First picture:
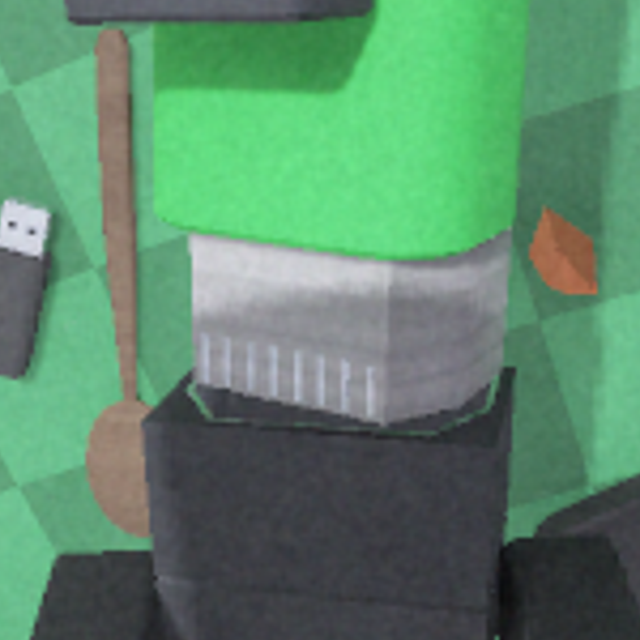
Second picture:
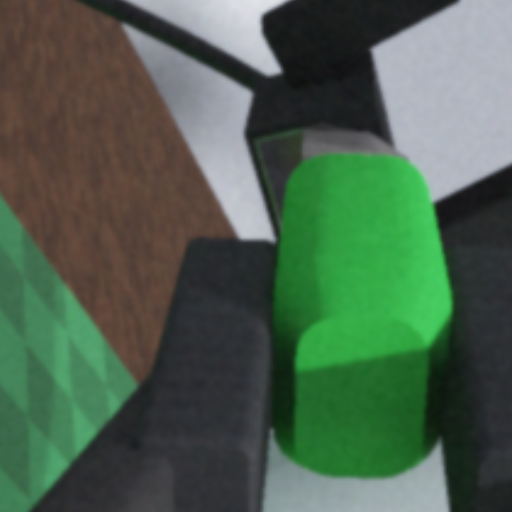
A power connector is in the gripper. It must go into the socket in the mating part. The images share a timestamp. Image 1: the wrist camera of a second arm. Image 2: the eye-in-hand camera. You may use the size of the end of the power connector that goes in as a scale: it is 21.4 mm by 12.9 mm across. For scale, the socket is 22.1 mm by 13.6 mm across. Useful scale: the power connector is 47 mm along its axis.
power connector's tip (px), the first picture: (330, 374)
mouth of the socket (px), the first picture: (338, 391)
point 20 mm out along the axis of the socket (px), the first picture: (339, 124)
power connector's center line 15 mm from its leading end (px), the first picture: (335, 170)
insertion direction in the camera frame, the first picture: [-0.03, 0.89, 0.45]
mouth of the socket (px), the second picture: (333, 210)
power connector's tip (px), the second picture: (353, 212)
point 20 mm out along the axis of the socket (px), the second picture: (331, 279)
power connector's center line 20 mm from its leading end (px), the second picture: (356, 279)
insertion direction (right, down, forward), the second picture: [0.03, -0.45, 0.89]
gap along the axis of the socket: 2.2 mm
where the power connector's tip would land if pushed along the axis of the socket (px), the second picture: (353, 205)
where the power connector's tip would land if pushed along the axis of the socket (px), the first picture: (330, 403)
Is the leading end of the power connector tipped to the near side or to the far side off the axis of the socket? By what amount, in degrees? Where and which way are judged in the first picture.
far side, 1°
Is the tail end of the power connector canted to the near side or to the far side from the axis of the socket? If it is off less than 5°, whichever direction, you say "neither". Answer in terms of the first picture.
neither
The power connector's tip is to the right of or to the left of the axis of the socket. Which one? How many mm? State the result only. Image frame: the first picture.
left, 0.6 mm
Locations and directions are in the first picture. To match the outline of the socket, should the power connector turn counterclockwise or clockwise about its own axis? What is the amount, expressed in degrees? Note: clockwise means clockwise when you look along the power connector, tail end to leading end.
counterclockwise, 16°
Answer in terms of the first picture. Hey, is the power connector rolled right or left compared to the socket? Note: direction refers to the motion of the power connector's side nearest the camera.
left
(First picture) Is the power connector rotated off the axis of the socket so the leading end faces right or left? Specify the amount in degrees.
left, 1°
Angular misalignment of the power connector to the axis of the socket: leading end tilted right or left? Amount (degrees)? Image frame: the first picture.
left, 1°
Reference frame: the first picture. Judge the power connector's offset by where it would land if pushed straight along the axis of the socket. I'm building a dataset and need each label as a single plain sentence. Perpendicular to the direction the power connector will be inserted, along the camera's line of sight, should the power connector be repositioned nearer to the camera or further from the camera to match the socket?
It should be repositioned further from the camera.
